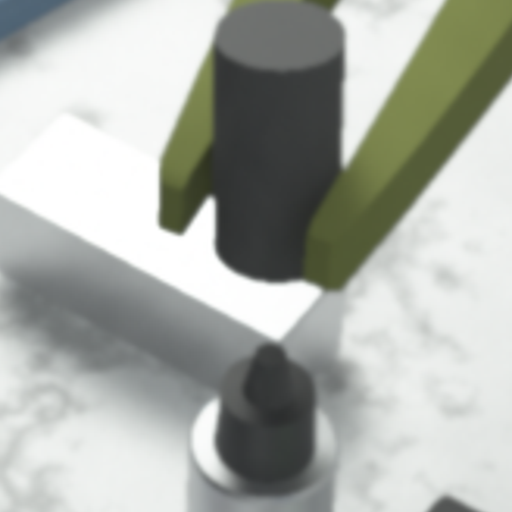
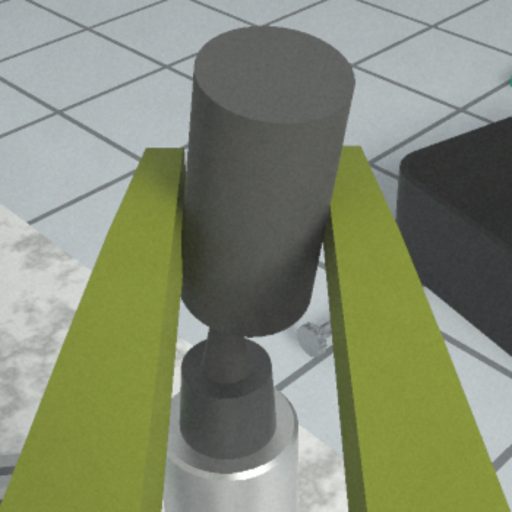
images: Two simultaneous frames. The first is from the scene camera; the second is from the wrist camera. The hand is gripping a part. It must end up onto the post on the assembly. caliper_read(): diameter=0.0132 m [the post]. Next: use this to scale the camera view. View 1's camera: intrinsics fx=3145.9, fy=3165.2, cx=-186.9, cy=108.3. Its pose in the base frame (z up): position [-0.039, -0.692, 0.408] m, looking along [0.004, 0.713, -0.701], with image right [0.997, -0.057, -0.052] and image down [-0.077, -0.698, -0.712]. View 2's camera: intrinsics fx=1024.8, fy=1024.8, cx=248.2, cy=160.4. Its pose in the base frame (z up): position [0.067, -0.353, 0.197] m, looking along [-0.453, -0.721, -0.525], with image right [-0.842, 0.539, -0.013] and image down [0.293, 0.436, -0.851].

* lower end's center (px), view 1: (275, 249)
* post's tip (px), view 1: (270, 354)
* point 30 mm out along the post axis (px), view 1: (283, 184)
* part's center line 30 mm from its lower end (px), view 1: (279, 39)
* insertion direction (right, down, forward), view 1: [0.05, 0.71, 0.70]
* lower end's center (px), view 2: (245, 285)
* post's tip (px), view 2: (225, 326)
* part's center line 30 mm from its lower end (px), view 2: (274, 78)
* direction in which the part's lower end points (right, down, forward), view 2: [-0.10, 0.75, 0.66]
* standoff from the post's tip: 1.15 cm
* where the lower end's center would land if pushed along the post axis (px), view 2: (246, 360)
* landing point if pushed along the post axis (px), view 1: (270, 312)
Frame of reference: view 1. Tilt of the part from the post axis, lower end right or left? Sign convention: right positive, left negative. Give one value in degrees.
+2
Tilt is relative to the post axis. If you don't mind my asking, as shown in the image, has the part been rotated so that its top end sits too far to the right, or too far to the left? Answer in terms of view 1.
Its top end sits 2° too far to the left.
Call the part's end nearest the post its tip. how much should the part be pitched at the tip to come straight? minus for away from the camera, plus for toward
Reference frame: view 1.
-11°
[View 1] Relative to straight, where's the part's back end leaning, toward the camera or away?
It's leaning away from the camera.
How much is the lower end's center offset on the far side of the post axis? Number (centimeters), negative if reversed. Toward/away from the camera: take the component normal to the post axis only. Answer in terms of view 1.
+0.69
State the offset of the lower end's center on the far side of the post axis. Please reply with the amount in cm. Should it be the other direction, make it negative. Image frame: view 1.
+0.69
